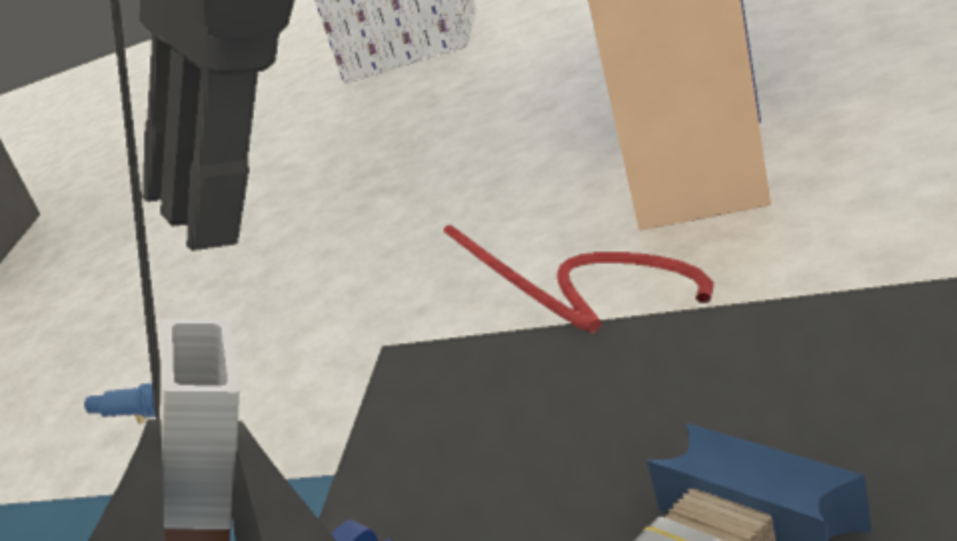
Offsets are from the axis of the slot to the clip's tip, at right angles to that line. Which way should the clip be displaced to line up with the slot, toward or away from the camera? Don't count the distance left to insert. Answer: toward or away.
away
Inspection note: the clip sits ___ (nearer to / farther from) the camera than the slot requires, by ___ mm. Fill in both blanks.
Nearer to, 6 mm
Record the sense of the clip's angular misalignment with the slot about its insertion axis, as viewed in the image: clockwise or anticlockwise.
anticlockwise
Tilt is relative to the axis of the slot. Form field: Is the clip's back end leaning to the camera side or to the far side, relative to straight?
The back end leans 5° to the camera side.
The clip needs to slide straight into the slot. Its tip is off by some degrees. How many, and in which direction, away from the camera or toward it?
5 degrees, away from the camera.
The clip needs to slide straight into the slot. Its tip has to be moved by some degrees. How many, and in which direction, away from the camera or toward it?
5 degrees, toward the camera.
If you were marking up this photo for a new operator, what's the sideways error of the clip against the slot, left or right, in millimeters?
Left, 2 mm
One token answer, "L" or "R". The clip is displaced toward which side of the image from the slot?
L
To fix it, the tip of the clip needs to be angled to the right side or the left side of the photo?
It needs to be angled to the right side.
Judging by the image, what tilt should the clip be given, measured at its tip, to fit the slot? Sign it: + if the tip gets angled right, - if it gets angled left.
3°
